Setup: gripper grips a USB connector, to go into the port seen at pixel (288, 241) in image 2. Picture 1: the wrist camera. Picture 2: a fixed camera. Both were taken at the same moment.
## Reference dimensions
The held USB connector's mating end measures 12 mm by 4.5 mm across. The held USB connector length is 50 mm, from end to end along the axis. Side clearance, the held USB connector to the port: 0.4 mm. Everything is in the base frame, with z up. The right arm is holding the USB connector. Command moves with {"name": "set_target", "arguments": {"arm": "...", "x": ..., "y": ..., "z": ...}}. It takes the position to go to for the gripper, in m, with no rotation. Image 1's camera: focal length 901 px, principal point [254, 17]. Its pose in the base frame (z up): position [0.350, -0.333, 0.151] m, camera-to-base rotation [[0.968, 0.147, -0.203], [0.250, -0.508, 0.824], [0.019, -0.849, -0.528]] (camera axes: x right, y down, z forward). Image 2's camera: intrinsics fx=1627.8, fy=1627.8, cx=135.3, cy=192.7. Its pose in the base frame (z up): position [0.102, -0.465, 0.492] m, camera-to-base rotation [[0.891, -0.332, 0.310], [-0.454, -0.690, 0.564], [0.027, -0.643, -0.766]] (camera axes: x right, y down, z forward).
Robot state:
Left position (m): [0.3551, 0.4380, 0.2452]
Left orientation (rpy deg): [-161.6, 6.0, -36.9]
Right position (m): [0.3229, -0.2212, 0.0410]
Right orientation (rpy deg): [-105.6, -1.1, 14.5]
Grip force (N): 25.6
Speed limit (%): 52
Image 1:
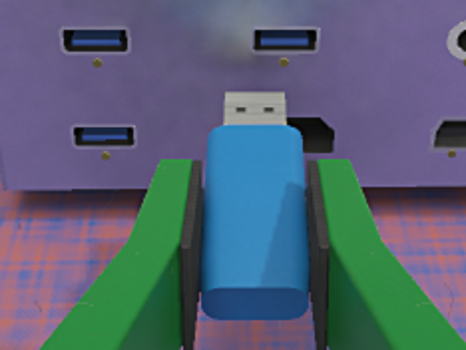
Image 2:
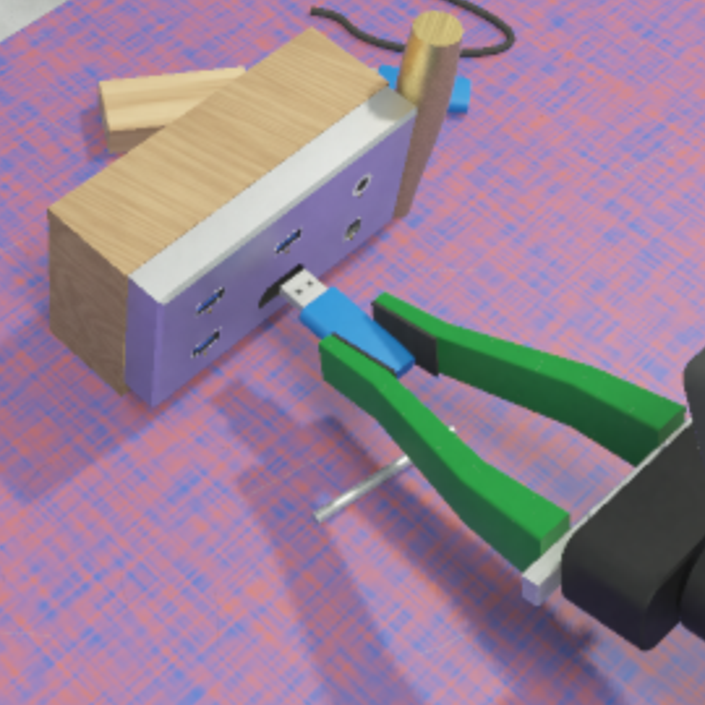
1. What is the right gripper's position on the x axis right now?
0.3229 m
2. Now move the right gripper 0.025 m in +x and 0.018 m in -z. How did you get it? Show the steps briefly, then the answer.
Now at [0.3229, -0.2212, 0.0410]
Move by [0.0250, 0.0000, -0.0180]
x: 0.3229 + 0.0250 = 0.3479
y: -0.2212 + 0.0000 = -0.2212
z: 0.0410 - 0.0180 = 0.0230
Final answer: {"name": "set_target", "arguments": {"arm": "right", "x": 0.3479, "y": -0.2212, "z": 0.0230}}
